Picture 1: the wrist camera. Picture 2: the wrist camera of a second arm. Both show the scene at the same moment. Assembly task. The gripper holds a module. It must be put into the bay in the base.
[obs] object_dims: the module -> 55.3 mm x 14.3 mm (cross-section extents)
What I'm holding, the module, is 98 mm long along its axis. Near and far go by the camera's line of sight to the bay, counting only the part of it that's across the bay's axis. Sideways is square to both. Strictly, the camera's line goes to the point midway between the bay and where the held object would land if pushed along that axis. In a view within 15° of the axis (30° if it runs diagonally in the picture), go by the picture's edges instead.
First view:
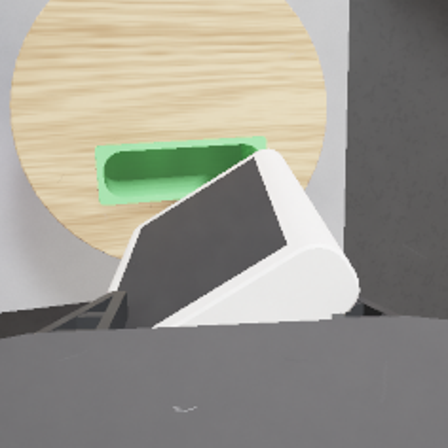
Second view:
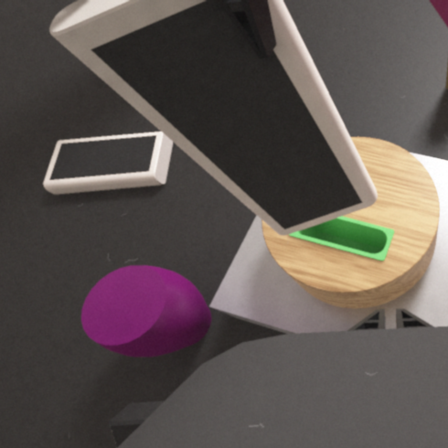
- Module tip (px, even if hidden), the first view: [210, 207]
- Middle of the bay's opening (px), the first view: [185, 170]
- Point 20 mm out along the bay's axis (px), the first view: [195, 181]
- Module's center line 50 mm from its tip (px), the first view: [209, 258]
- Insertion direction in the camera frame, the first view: [-0.28, -0.26, 0.92]
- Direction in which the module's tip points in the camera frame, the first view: [-0.08, -0.27, 0.96]
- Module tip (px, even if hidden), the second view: [326, 210]
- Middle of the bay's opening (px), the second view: [341, 232]
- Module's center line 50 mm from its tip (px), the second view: [266, 133]
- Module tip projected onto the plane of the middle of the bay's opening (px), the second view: [340, 240]
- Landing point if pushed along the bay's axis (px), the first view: [190, 184]
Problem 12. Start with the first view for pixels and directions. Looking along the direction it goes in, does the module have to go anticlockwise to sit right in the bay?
No
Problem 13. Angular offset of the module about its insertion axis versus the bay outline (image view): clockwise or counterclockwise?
counterclockwise
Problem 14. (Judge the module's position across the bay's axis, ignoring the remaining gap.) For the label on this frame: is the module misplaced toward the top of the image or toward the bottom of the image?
Bottom
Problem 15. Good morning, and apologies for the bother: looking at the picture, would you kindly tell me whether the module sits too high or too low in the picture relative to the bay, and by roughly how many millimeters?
Too low, by 5.3 mm
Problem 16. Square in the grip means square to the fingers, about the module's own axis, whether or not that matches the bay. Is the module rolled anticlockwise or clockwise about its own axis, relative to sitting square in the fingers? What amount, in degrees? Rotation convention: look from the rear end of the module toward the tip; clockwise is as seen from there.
Anticlockwise, 31 deg
